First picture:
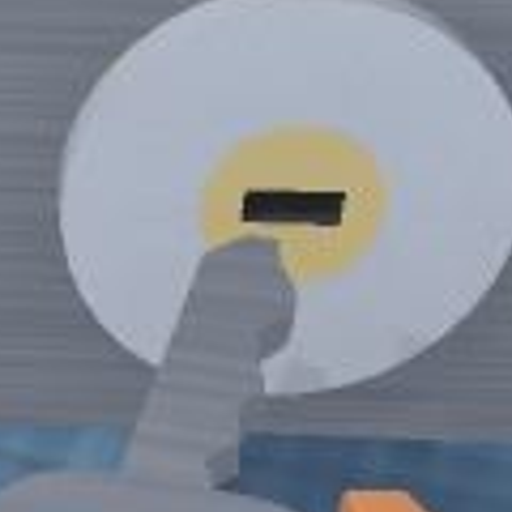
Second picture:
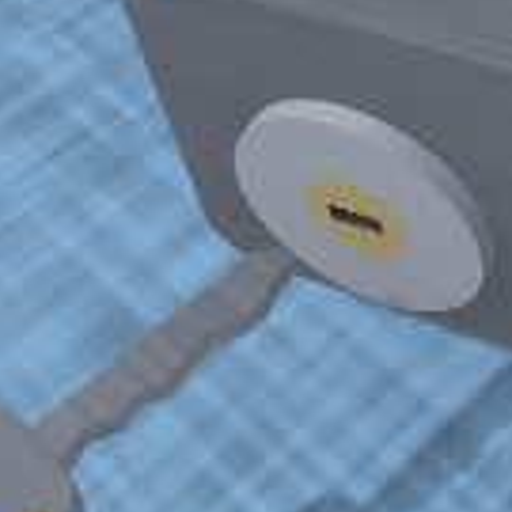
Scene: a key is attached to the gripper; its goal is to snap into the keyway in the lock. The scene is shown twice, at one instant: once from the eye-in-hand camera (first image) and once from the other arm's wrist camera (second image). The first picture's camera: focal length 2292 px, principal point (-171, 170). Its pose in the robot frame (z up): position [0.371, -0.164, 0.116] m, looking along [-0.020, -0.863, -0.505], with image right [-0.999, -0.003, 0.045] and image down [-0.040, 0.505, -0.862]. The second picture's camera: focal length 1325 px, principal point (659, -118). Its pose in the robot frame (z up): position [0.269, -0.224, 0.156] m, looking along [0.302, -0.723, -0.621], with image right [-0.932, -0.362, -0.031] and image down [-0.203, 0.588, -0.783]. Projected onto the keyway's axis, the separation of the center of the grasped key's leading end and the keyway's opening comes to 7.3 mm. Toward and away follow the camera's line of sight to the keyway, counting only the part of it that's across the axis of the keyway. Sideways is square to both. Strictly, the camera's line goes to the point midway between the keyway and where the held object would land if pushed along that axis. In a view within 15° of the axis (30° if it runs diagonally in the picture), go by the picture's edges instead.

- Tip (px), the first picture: (262, 252)
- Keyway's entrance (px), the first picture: (292, 207)
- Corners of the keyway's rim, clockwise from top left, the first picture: (245, 188), (345, 192), (339, 226), (239, 222)
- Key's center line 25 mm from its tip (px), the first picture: (184, 477)
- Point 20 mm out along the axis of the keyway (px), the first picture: (350, 381)
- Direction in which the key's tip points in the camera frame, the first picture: [0.33, -0.47, 0.82]
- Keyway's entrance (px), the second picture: (356, 219)
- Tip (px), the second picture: (290, 258)
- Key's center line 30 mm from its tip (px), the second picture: (30, 471)
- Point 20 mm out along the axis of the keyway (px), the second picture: (249, 375)
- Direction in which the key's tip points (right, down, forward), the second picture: [0.64, -0.49, 0.59]
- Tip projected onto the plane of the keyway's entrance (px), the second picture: (328, 205)
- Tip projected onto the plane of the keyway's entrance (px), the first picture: (244, 194)
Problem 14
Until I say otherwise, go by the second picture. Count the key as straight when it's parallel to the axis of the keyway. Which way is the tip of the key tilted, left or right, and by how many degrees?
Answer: Right, 16 degrees
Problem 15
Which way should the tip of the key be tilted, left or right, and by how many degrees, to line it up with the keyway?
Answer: Left, 16 degrees
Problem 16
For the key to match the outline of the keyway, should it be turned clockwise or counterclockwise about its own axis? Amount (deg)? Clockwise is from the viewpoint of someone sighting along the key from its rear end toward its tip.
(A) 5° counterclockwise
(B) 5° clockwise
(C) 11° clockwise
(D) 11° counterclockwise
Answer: B
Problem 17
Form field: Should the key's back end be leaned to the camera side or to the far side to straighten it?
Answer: The back end should be leaned 10° to the camera side.
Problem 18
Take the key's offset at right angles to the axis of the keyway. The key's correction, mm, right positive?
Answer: 3.3 mm
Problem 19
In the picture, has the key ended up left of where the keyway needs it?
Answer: Yes
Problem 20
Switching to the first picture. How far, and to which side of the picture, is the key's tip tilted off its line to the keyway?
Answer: 17° to the right
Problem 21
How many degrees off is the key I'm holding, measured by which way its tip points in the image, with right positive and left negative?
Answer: 17°
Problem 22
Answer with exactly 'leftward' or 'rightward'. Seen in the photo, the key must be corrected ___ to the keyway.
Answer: rightward
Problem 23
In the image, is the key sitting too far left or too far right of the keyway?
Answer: Left
